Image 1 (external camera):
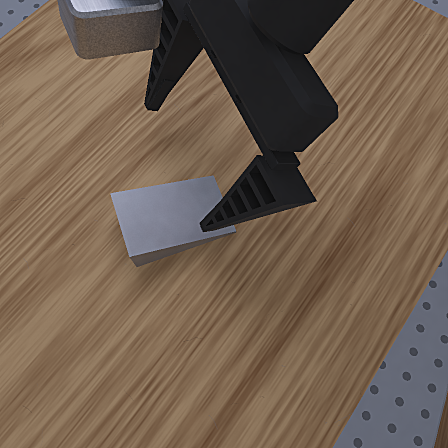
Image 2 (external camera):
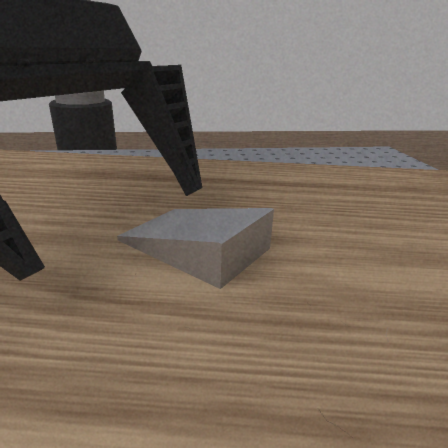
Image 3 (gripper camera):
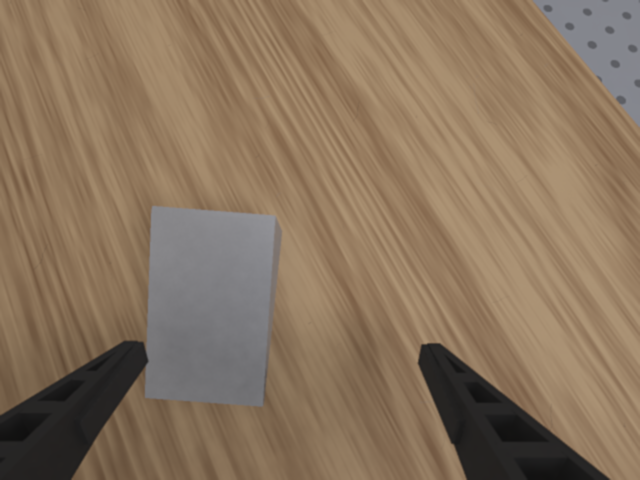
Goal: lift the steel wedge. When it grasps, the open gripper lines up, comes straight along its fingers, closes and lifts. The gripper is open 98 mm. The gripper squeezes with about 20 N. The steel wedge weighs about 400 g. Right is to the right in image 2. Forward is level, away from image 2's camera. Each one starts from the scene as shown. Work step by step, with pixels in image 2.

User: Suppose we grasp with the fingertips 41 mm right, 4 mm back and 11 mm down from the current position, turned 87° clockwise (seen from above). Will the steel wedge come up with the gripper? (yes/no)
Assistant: Open fingertips: [138, 225] and [305, 279]
Their height above the table: 11 mm
Way in: clear.
The fingers overlap it by 21 mm from their tips.
They meet a corner or a slope.
That's too steep for friction to hold.
Answer: no

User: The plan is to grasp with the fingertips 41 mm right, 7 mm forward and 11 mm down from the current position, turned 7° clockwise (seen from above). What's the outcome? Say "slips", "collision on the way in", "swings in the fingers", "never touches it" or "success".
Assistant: Open fingertips: [141, 278] and [265, 209]
Their height above the table: 11 mm
Way in: clear.
The fingers overlap it by 10 mm from their tips.
Width at the pads: 48 mm
Once gripped, the pads press on it head-on.
Weight: about 400 g
Center of mass: [206, 236]
The pads can hold that.
Answer: success
